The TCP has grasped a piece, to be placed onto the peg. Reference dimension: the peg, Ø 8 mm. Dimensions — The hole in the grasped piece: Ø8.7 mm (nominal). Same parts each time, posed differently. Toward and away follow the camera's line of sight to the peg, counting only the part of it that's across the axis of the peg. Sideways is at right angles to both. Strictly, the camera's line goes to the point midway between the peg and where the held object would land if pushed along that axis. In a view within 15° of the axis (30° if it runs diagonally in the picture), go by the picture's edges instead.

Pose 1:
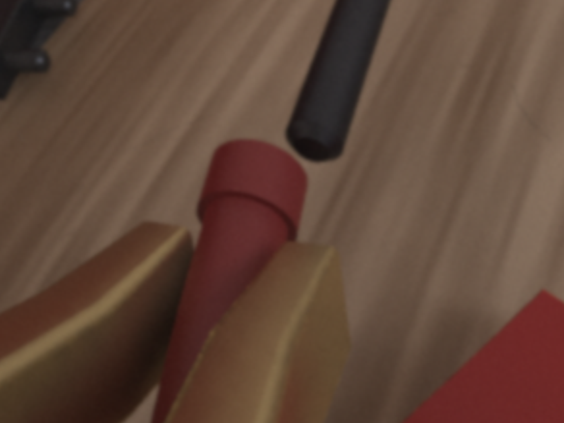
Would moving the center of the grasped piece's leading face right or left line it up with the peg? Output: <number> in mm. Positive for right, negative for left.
5.3
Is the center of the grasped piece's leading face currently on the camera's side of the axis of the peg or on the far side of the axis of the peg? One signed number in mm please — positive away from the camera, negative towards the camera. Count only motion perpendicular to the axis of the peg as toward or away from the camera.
5.7

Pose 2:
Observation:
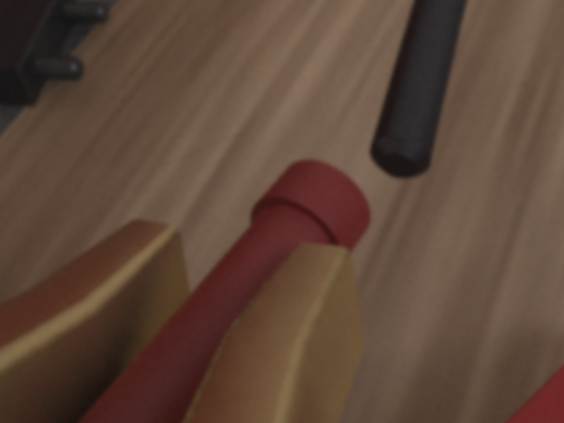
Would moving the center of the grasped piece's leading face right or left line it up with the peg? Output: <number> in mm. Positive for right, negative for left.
7.6
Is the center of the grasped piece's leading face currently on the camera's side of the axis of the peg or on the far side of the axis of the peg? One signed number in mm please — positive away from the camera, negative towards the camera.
8.8

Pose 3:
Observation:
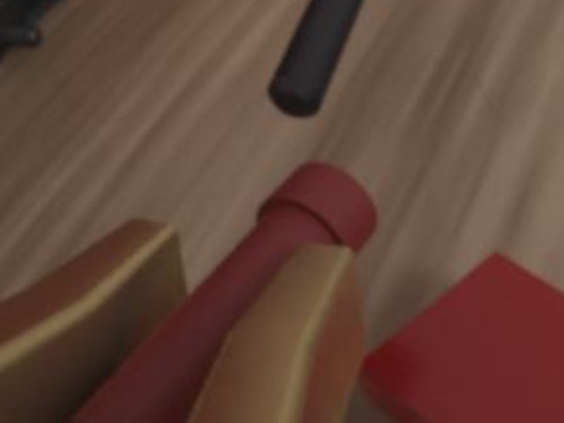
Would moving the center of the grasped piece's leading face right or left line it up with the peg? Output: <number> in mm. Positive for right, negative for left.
-10.1
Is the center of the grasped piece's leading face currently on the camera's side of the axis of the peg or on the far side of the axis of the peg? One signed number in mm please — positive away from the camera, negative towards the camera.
0.3

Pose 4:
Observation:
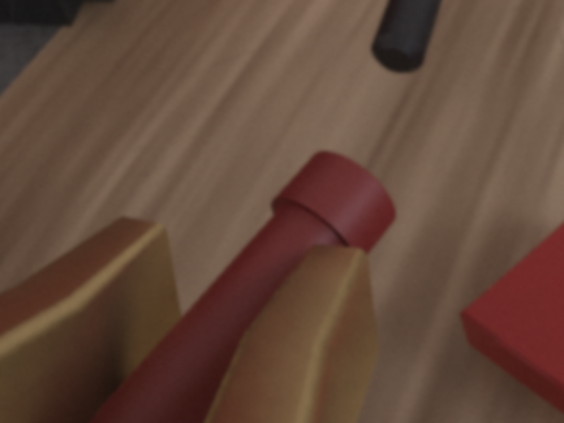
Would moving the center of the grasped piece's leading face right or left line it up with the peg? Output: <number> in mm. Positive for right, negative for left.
0.0
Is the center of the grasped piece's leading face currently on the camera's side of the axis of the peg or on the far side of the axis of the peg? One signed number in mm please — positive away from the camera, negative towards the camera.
0.0
